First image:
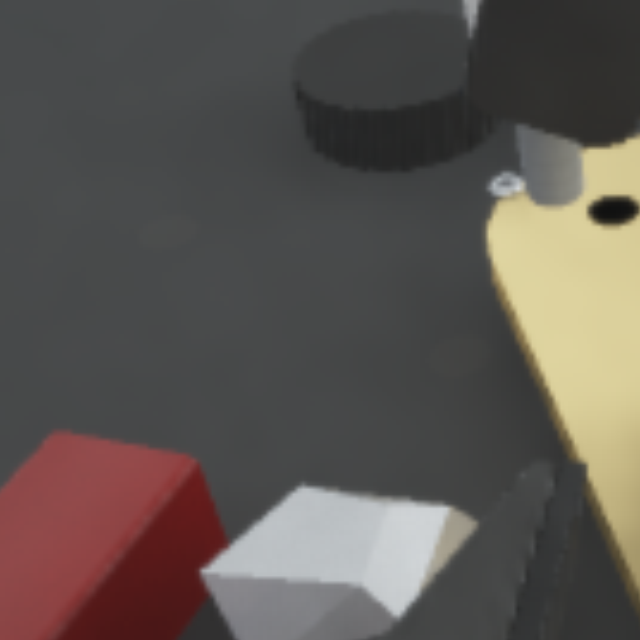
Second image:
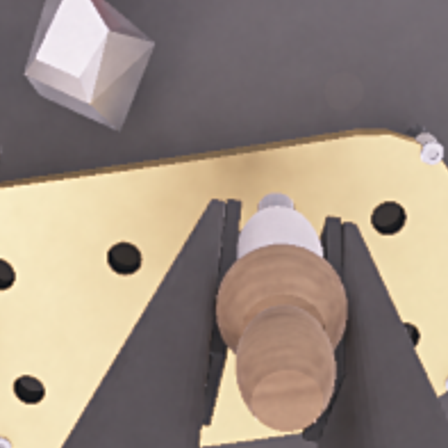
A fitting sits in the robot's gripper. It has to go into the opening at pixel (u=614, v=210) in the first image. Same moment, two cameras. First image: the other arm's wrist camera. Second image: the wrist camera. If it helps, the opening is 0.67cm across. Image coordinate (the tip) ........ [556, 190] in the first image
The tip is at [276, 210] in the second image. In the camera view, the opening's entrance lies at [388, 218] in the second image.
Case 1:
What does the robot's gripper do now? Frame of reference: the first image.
Shift the fitting 6 mm right and 23 mm farther from the camera. Then slide it straight in.

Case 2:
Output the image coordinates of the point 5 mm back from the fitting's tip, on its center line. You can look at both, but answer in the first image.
[550, 154]

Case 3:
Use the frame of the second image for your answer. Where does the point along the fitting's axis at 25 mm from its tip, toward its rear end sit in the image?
[279, 262]

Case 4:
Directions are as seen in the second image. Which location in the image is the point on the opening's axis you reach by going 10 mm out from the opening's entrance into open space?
[397, 235]

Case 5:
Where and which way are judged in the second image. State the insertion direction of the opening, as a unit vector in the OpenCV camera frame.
[-0.09, -0.13, 0.99]

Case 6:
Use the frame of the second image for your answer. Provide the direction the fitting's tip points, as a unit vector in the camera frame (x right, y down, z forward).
[-0.06, -0.13, 0.99]

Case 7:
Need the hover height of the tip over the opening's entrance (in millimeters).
20

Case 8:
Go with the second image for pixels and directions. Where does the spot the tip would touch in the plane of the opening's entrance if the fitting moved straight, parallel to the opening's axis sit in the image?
[271, 178]

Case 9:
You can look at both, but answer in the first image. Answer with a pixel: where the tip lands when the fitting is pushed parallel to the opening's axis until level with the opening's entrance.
[575, 330]

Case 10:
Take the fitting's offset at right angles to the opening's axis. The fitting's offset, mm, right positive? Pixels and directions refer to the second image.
-18 mm

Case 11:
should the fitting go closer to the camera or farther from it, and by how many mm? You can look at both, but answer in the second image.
farther from the camera, 16 mm

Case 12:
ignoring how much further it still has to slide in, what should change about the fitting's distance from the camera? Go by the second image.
make it farther

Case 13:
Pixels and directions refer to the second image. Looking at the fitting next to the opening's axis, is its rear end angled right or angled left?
Left

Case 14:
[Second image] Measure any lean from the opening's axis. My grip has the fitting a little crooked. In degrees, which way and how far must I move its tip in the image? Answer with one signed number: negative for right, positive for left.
2°
